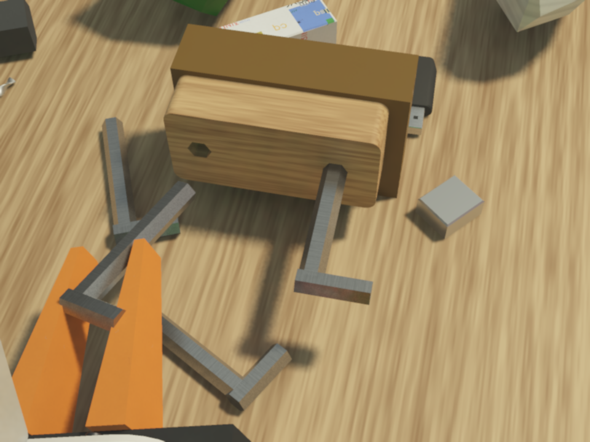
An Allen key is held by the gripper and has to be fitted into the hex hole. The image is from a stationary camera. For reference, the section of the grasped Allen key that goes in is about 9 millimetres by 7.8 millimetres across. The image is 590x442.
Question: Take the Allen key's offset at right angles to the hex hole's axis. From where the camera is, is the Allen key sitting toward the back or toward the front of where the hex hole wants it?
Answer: back
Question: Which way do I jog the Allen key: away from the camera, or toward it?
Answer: toward
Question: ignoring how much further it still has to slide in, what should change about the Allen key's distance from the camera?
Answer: make it closer
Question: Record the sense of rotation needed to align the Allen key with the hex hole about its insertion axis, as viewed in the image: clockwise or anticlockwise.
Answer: clockwise
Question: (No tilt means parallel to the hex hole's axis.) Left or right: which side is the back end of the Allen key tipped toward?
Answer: Left
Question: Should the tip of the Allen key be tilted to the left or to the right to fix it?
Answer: The tip should be tilted to the left.
